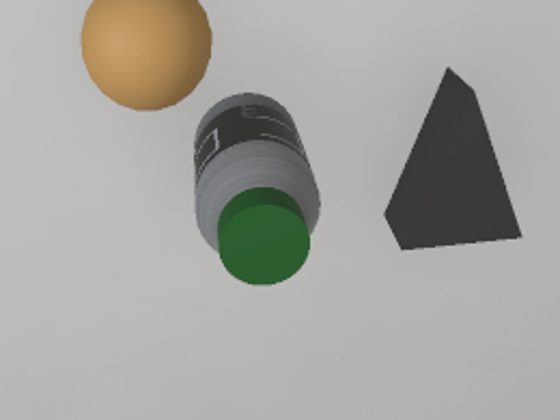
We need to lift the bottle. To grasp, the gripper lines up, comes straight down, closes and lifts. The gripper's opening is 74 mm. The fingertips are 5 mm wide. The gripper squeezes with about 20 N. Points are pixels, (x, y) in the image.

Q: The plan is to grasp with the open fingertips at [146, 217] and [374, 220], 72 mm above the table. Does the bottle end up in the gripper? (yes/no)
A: yes
